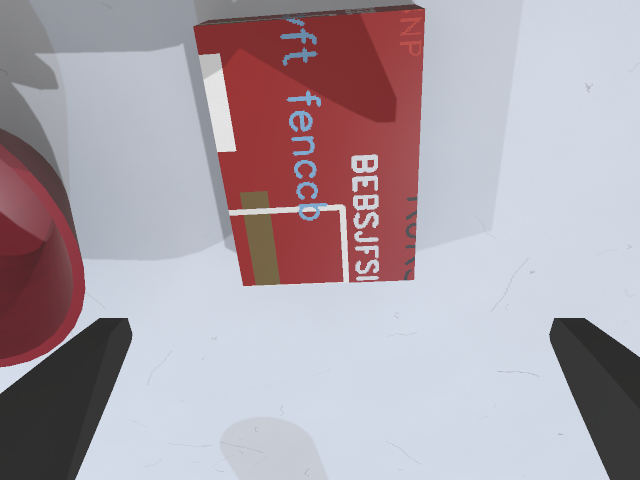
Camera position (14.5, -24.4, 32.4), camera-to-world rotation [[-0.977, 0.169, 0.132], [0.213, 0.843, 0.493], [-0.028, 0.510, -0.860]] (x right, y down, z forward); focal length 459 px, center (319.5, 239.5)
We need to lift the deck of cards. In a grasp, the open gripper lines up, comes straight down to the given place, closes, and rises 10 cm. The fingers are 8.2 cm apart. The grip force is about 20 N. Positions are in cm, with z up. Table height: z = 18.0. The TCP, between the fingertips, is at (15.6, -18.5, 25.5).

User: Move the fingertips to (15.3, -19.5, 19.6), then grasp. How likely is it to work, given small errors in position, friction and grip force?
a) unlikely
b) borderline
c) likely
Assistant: b

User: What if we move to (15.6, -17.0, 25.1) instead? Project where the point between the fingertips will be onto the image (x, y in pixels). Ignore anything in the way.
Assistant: (350, 365)

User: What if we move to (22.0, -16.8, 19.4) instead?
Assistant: (164, 271)

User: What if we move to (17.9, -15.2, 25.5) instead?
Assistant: (269, 445)

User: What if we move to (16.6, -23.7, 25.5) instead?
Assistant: (195, 67)

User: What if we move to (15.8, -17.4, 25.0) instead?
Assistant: (338, 350)

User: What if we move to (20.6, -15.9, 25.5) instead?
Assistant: (153, 440)

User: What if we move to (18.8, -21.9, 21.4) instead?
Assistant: (180, 126)
